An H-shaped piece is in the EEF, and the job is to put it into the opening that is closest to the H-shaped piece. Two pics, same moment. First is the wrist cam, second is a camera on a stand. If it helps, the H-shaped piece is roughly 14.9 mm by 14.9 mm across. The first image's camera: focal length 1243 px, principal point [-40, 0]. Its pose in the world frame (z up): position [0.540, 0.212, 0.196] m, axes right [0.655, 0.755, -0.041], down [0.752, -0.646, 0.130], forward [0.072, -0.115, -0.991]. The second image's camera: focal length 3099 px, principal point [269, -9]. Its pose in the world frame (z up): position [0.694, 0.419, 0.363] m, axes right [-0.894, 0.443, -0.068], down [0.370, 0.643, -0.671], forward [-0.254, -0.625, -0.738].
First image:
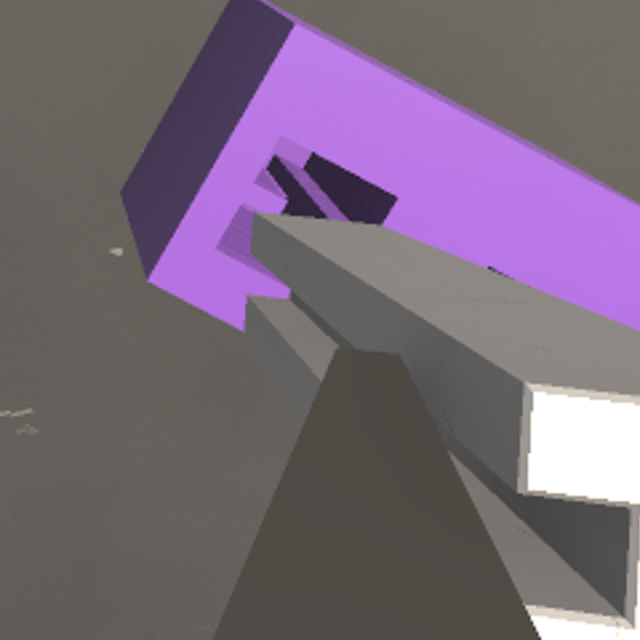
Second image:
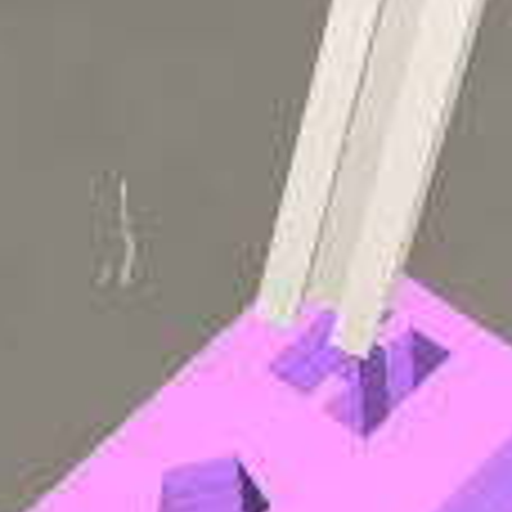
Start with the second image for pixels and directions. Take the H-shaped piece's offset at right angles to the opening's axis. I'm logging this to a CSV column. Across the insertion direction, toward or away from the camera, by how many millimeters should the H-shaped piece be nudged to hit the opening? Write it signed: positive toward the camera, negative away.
2.8

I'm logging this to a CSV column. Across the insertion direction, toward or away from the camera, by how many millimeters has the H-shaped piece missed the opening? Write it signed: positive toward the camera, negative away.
-2.8

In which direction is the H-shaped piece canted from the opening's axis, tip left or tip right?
left

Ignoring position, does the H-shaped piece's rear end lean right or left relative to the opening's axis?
right

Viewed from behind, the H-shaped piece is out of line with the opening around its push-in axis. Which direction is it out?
Counterclockwise

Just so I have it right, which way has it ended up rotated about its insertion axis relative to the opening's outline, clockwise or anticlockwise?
Anticlockwise

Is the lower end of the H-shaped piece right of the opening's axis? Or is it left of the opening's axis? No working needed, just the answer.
left

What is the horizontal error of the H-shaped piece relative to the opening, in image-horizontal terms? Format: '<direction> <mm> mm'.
left 3.0 mm

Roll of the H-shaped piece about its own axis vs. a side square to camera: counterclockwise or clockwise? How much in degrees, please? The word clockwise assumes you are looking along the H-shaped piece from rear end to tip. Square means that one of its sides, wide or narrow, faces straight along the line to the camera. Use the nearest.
clockwise, 6°

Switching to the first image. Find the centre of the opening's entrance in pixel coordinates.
[306, 223]

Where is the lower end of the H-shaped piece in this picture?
[311, 280]

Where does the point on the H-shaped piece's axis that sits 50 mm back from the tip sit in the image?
[424, 368]

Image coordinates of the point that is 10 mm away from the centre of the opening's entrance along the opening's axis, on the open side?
[325, 249]

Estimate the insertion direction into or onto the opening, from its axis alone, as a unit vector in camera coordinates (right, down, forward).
[0.04, -0.13, 0.99]

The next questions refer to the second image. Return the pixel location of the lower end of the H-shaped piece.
[328, 295]

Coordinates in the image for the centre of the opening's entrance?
[358, 360]

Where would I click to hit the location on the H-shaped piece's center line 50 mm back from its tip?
[402, 31]

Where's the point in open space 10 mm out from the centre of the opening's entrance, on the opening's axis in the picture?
[354, 314]

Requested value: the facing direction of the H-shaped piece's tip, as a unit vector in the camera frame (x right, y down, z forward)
[-0.15, 0.67, 0.73]

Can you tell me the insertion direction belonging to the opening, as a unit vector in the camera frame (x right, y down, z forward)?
[0.07, 0.67, 0.74]

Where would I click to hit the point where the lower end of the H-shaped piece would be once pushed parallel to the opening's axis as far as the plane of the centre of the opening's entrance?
[333, 345]

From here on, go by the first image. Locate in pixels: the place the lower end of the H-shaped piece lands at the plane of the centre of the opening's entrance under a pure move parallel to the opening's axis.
[291, 251]
